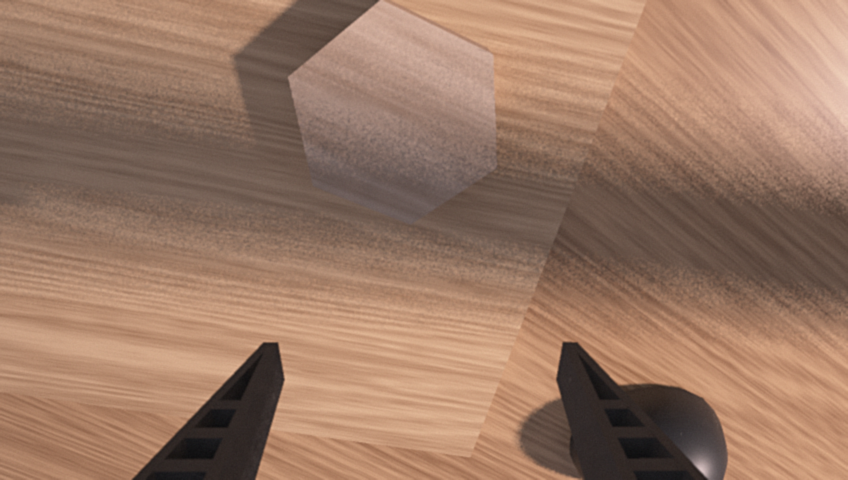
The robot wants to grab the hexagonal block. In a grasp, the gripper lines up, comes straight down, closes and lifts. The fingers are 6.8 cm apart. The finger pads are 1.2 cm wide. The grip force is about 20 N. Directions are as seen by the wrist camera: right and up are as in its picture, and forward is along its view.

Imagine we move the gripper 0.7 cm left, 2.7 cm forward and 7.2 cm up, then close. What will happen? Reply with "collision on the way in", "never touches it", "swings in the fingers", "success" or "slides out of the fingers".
success

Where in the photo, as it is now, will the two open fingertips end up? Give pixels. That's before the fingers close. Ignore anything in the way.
(285, 98) and (512, 99)

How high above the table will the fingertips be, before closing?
0.9 cm

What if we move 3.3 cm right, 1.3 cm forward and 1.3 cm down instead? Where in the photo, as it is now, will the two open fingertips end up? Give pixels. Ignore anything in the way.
(416, 396) and (666, 396)

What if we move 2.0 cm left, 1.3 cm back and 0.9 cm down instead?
(175, 418) and (485, 418)

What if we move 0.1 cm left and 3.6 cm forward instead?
(312, 333) and (526, 333)
